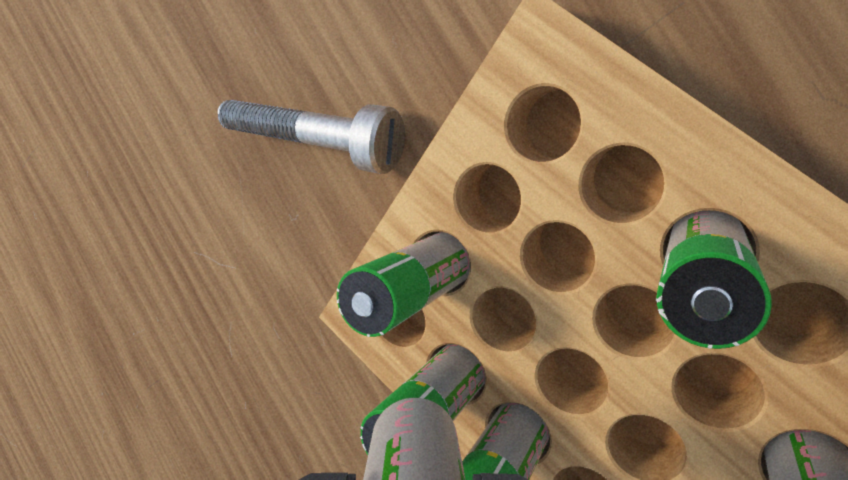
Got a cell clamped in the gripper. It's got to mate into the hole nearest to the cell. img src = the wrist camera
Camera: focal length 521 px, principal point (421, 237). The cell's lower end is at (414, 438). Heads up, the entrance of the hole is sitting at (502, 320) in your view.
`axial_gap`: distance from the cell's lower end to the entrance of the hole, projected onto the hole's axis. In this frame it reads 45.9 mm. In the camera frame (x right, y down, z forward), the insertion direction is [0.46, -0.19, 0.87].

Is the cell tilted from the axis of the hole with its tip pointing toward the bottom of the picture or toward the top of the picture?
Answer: Down
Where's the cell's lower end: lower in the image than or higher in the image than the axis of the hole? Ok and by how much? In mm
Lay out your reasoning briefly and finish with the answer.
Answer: Tip at (414, 438), hole at (502, 320)
Gap along the axis ≈ 45.9 mm
Pushed straight in, it lands at (503, 340)
Its miss has a component of 19.9 px toward the bottom of the picture
Scale that way ≈ 3.85 px/mm
Offset = 19.9 / 3.85 = 5.2 mm
Final answer: Lower, 5.2 mm
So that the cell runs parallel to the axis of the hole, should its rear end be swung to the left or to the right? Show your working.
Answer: Tip at (414, 438)
10 mm back along its center line: (414, 467)
If it were straight, that would be at (383, 473)
The difference has a component of 28.2 px to the right
At about 6.09 px/mm, that's 28.2 / 6.09 = 4.6 mm
Its rear end leans asin(4.6 / 10) = 27° that way, so its tip points to the left
Final answer: Left
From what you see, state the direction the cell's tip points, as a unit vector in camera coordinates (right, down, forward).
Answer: [-0.01, -0.04, 1.00]
